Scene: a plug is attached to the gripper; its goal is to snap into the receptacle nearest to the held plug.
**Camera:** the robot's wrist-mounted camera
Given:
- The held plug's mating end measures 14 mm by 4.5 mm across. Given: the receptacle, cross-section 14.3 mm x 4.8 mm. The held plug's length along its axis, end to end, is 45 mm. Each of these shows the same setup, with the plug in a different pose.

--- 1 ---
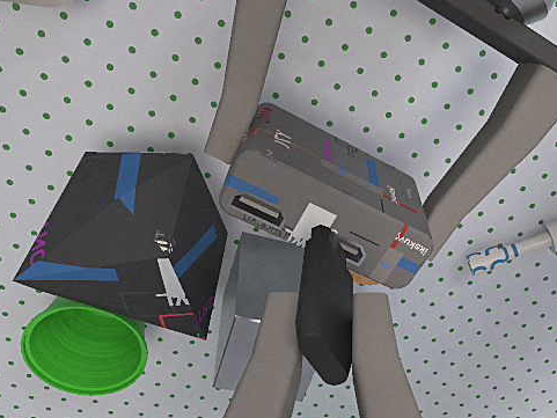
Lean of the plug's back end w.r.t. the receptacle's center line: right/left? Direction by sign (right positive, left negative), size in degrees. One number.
-2

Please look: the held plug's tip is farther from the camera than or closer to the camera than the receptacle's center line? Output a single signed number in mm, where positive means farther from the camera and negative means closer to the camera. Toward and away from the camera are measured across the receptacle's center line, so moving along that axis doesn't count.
-1.5

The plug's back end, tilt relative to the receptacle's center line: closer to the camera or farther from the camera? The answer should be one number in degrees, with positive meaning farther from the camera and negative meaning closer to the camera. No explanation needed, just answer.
4

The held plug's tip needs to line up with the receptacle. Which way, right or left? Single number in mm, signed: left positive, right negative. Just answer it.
-2.5
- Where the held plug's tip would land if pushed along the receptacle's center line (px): (331, 242)
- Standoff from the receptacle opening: 0.6 mm

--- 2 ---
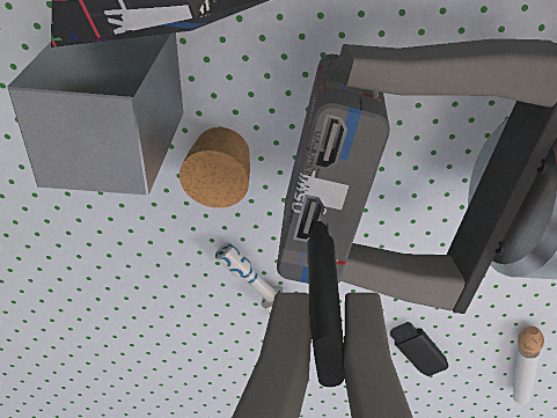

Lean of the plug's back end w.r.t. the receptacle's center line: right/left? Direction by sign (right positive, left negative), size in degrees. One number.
3

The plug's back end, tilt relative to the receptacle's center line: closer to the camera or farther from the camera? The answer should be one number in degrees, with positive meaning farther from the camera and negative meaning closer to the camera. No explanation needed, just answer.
1

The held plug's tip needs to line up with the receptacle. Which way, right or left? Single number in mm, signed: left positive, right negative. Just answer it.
3.6
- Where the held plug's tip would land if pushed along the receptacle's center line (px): (322, 219)
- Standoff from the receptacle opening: 11.1 mm
